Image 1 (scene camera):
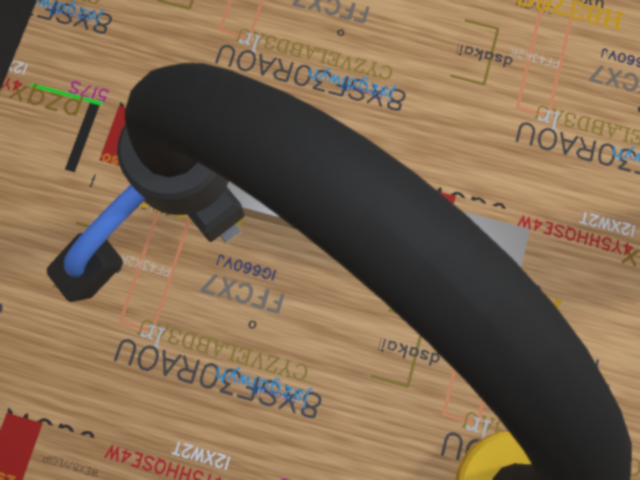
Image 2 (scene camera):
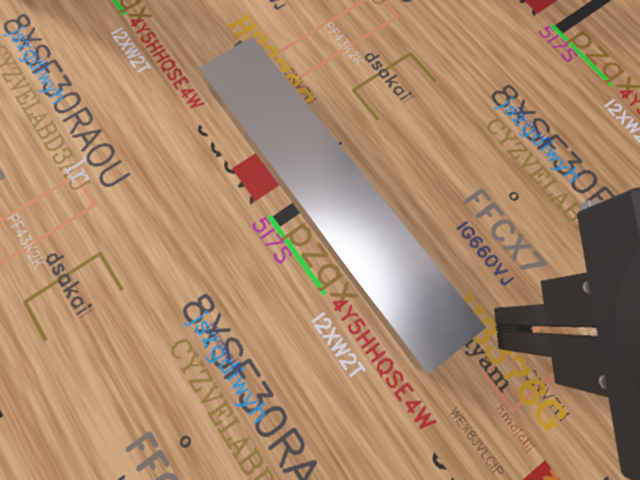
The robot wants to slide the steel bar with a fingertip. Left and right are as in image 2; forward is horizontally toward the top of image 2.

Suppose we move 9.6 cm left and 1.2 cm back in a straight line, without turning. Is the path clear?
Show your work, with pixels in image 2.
Path of the gripper's tip: (503, 328) to (350, 347)
Height above the table: 1.4 cm to 1.4 cm
After 1.2 cm, a finger hits the steel bar at (476, 327).
Answer: No
